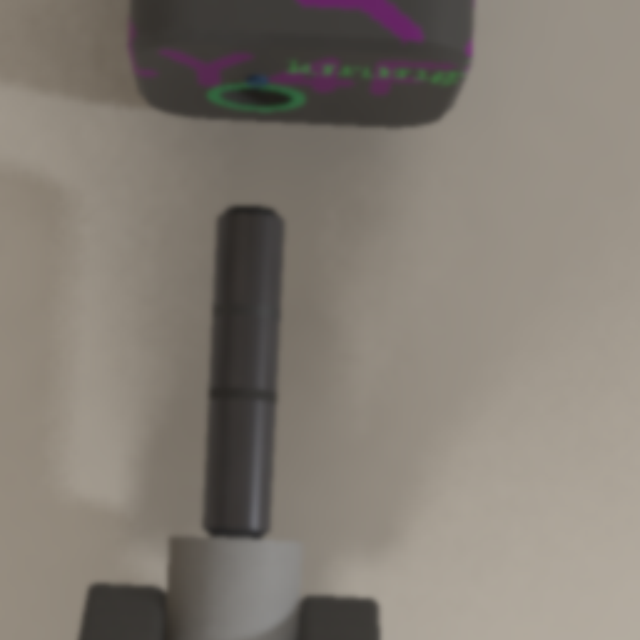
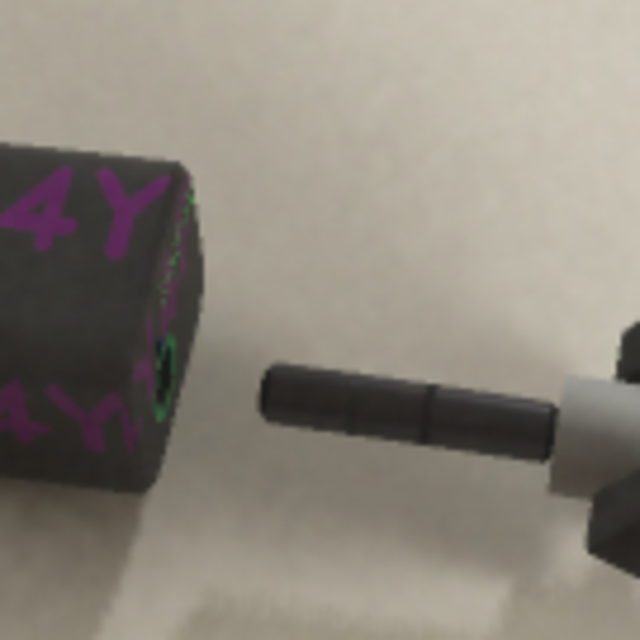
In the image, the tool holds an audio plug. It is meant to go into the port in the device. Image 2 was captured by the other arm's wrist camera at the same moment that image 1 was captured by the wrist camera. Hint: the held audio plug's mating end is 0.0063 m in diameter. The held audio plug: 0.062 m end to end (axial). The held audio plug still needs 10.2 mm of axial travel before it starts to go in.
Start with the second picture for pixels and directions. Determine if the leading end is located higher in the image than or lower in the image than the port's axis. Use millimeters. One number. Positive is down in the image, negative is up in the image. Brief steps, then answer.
Leading end at [262, 391], port at [164, 378]
Gap along the axis ≈ 10.2 mm
Pushed straight in, it lands at [164, 378]
Its miss has a component of 0.2 px down in the image
Scale that way ≈ 9.78 px/mm
Offset = 0.2 / 9.78 = 0.0 mm
Answer: 0.0
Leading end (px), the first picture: [251, 209]
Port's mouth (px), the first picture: [256, 97]
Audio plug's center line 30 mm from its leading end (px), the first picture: [235, 539]
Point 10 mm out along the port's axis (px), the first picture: [251, 207]
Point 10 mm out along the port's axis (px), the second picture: [261, 391]
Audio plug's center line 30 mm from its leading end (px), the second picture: [557, 434]
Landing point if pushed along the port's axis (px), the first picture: [256, 97]
